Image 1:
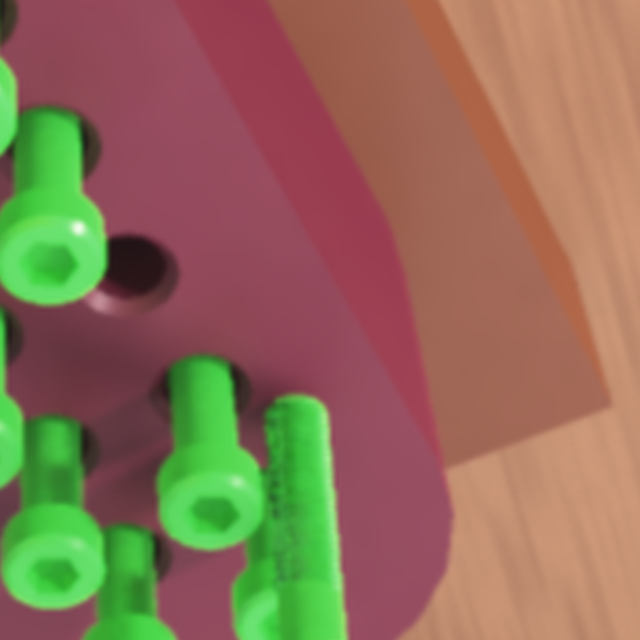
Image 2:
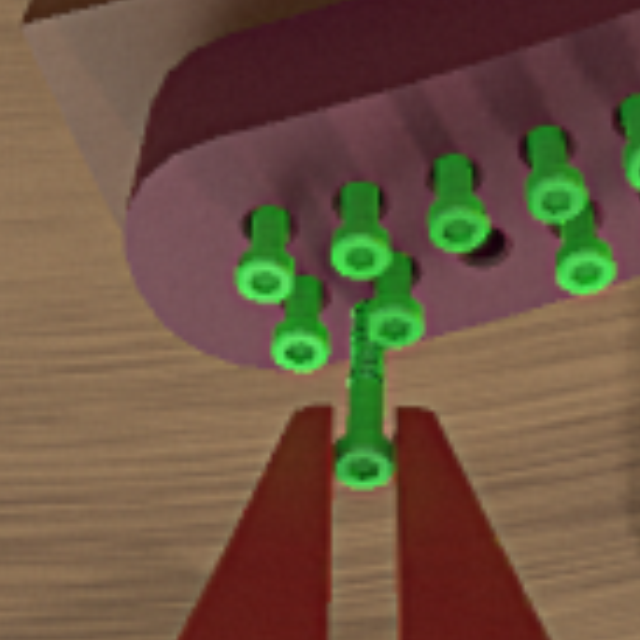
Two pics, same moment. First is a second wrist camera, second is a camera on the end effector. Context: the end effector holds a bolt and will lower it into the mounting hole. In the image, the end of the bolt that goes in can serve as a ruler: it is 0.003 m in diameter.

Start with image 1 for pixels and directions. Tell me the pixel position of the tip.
x=295, y=417

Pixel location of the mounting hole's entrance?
x=126, y=274

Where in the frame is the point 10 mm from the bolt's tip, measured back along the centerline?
x=306, y=571

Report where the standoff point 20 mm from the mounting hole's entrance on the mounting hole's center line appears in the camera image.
x=144, y=590

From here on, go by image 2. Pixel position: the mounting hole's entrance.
x=484, y=246

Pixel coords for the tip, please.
x=369, y=311

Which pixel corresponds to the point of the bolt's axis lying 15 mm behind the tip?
x=365, y=414

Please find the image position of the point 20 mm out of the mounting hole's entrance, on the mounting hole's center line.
x=500, y=391

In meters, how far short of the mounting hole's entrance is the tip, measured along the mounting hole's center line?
0.0002 m

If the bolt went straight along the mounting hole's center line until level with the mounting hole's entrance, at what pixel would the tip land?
x=369, y=310

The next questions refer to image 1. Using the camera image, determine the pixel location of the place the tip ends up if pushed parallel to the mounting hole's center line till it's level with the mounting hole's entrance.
x=294, y=414

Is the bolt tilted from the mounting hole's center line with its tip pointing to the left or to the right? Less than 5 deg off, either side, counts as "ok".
ok

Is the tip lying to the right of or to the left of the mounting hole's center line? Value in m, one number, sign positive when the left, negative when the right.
-0.0073

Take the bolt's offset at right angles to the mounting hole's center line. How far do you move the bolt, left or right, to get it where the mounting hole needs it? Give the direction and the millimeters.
7.3 mm left

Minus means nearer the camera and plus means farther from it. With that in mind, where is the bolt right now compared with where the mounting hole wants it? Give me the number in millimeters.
+9.5 mm

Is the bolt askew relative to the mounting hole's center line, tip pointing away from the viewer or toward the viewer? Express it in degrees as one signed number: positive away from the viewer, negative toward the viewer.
-1

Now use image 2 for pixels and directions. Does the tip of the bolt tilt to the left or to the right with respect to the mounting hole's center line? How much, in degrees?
1 deg right

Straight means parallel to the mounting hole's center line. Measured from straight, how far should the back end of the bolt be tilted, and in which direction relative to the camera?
3°, away from the camera
